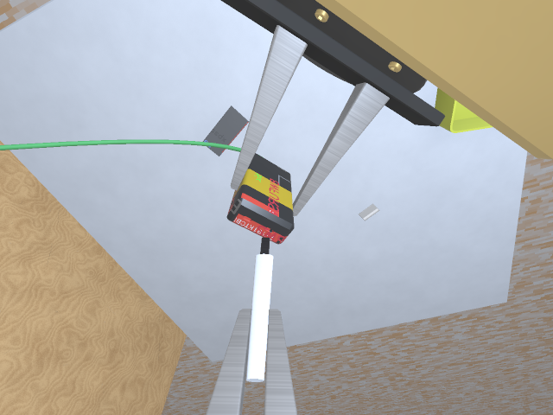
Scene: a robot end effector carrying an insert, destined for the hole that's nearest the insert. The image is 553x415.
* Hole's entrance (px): (269, 230)
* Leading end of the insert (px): (265, 238)
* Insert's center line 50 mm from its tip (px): (257, 344)
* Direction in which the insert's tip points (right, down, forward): [0.01, -0.54, 0.84]
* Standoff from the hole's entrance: 3 mm
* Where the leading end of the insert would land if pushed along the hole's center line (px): (266, 234)
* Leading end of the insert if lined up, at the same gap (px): (269, 233)

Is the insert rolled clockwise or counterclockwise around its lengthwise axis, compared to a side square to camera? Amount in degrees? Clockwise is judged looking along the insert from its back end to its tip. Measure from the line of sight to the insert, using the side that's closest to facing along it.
Unclear from this view: probably between 10° clockwise and 25° counterclockwise. A closer look or another angle would help.

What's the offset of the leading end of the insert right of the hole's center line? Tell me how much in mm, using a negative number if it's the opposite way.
-2

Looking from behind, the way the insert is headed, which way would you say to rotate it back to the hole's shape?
Clockwise.

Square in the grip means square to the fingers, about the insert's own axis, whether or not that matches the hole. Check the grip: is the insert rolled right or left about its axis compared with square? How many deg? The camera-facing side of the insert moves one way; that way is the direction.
Unclear from this view: somewhere between 13° left and 23° right. A closer look or another angle would help.

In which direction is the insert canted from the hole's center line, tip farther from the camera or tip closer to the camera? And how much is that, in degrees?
0°

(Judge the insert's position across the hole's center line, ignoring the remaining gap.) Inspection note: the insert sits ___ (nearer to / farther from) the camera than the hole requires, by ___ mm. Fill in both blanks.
Farther from, 3 mm

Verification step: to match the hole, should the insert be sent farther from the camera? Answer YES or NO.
NO
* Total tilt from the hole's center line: 0°
